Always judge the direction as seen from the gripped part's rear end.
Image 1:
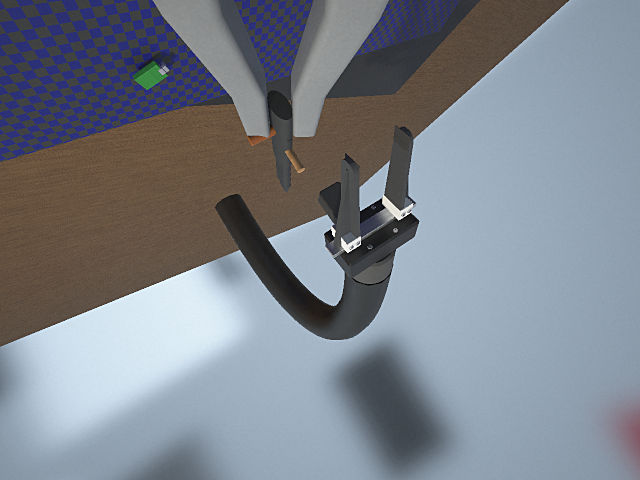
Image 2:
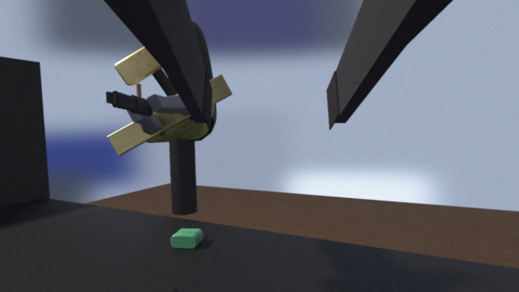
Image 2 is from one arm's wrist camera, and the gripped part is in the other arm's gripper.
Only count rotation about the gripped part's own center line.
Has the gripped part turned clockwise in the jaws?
no
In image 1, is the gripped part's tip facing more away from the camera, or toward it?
away
